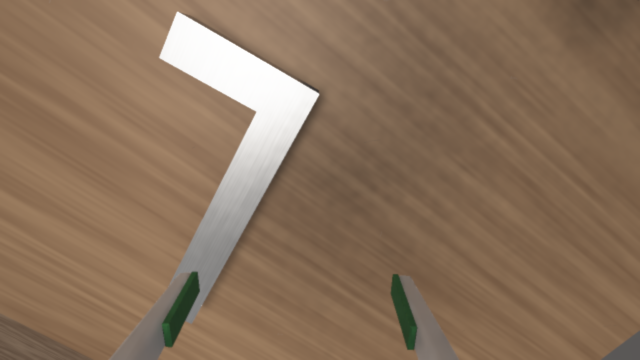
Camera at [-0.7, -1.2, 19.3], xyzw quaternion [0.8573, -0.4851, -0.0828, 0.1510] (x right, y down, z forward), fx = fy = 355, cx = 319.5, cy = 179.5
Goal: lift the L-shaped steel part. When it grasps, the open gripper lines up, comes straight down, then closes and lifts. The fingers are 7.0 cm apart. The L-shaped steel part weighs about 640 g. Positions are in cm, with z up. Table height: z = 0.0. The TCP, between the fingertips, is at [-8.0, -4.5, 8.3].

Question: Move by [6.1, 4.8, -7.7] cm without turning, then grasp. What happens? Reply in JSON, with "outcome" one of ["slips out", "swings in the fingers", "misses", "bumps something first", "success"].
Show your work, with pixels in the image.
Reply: Open fingertips: [209, 54] and [351, 57]
Their height above the table: 0.7 cm
Way in: a finger hits the L-shaped steel part at [200, 63].
Answer: {"outcome": "bumps something first"}

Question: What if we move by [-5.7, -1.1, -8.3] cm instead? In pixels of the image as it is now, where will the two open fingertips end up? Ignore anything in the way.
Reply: [218, 274] and [328, 276]

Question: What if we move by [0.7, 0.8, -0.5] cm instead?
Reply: [192, 249] and [382, 251]
